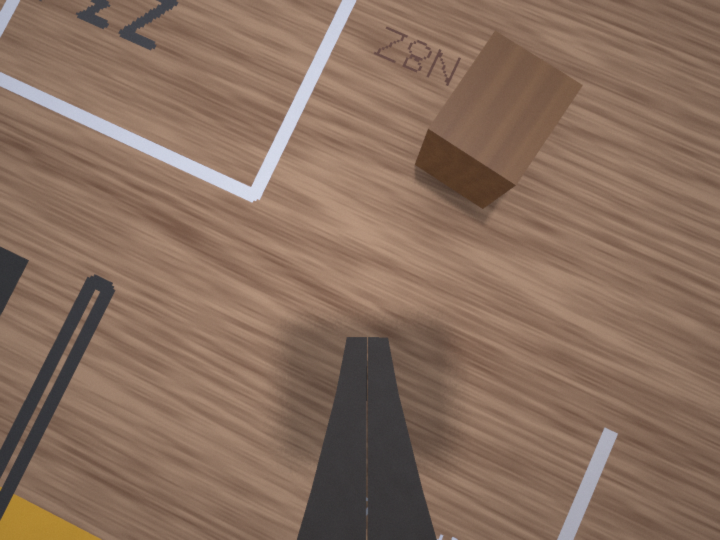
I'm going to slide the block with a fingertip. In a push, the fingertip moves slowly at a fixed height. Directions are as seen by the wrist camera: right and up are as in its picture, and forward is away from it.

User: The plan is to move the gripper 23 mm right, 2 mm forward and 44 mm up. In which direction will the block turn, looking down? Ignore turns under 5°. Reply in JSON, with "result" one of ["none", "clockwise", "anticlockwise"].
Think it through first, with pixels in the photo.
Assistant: The push goes from (367, 359) to (465, 163).
In the photo, it goes mostly up.
The center of mass is at (488, 129). Projected to the push's height, it's at (484, 135).
The push's line passes through the center of mass.
Pushing up, through the center of mass, slides it with almost no turn.
Answer: {"result": "none"}

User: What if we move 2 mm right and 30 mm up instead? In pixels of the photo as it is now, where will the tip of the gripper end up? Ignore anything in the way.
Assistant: (375, 226)
